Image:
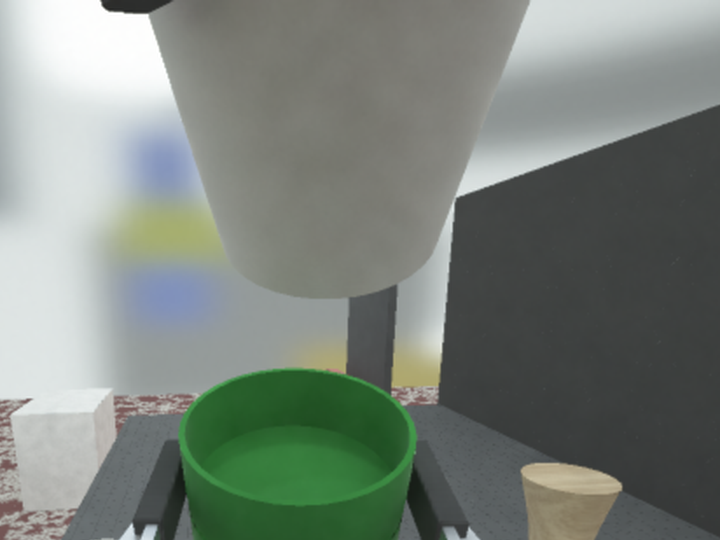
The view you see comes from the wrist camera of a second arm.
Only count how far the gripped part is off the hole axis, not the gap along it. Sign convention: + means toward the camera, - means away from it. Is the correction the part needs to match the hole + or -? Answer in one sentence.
The correction is +.
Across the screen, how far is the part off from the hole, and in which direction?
5.9 mm to the right
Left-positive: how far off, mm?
-5.9 mm
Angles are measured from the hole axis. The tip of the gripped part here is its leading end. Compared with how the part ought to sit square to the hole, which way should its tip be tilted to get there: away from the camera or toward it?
Toward it
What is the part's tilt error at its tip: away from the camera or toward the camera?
The tip is off by 20° away from the camera.
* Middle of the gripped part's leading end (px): [327, 228]
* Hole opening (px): [295, 423]
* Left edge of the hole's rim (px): [187, 419]
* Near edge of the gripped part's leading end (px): [328, 299]
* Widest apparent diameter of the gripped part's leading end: 216 px
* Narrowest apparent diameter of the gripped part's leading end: 124 px
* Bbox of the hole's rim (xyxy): [184, 370, 409, 499]
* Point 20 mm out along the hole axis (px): [297, 355]
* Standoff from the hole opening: 47.6 mm
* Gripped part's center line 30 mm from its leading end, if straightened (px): [336, 62]
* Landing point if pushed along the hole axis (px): [318, 408]
